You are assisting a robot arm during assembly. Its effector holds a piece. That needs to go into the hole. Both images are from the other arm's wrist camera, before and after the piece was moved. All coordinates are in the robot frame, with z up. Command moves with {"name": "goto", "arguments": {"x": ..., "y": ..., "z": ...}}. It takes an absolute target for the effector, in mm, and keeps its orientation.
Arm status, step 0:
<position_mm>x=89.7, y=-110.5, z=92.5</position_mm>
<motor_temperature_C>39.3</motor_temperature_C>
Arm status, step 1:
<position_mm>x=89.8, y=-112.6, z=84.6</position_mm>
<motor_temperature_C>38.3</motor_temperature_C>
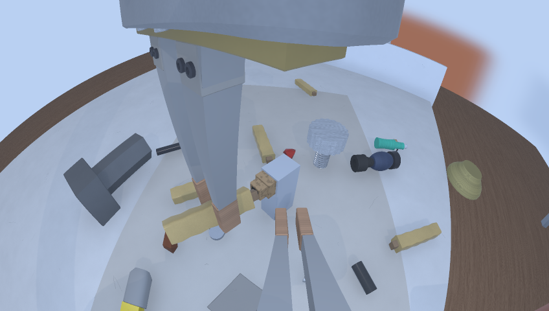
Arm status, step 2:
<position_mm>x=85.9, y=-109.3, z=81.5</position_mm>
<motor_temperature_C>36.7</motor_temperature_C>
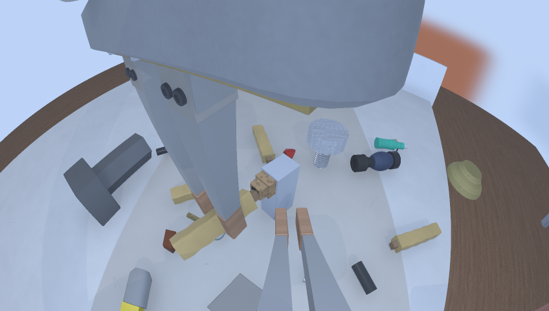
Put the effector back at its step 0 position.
{"name": "goto", "arguments": {"x": 89.7, "y": -110.5, "z": 92.5}}
